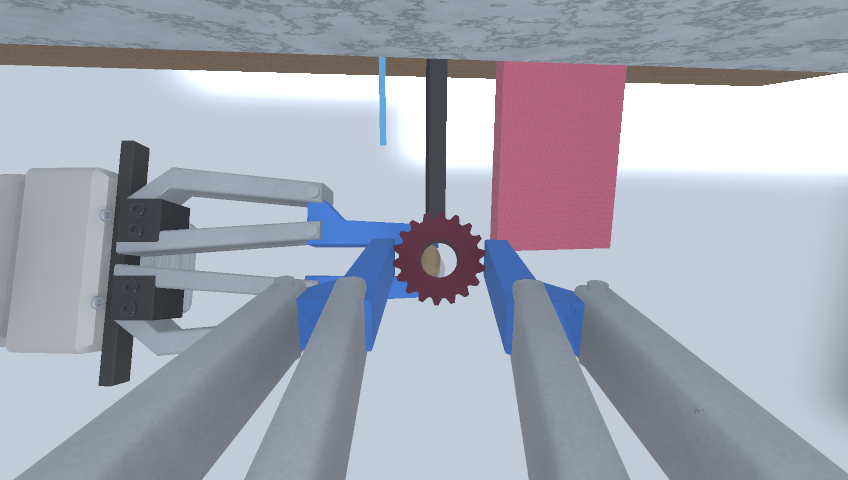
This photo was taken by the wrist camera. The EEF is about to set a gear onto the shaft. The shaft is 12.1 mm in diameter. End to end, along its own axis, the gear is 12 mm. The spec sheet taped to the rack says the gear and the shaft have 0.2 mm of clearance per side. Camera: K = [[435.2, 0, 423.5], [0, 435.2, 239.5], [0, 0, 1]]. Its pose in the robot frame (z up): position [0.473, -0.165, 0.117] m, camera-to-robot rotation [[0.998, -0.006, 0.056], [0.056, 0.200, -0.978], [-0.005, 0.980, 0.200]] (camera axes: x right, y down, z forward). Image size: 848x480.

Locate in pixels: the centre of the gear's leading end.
(439, 260)
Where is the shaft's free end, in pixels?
(423, 258)
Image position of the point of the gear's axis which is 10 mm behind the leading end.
(439, 258)
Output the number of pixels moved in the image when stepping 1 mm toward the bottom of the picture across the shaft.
2.8
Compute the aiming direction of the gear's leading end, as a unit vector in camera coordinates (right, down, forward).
[0.03, 0.12, 0.99]
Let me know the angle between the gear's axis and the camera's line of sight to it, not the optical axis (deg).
4°
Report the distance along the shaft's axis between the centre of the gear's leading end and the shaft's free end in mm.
Can't tell exactly when looking along the axis: probably 0 to 16 mm. A look from the side would settle it.
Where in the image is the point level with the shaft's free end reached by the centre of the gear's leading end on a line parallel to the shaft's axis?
(439, 261)
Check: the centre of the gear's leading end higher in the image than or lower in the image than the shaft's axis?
lower
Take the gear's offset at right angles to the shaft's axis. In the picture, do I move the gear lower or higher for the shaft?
Move it higher in the picture.
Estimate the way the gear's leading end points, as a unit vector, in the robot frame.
[0.09, -0.95, 0.31]
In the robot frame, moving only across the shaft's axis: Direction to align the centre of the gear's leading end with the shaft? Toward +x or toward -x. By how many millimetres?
-x, 5 mm
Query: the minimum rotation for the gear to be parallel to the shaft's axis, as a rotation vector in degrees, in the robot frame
[0, 0, 0]
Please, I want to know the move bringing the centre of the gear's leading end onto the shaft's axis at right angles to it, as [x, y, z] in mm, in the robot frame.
[-5.4, -0.8, -0.9]
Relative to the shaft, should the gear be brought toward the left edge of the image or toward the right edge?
It should be brought toward the left edge.
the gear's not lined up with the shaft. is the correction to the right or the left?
to the left
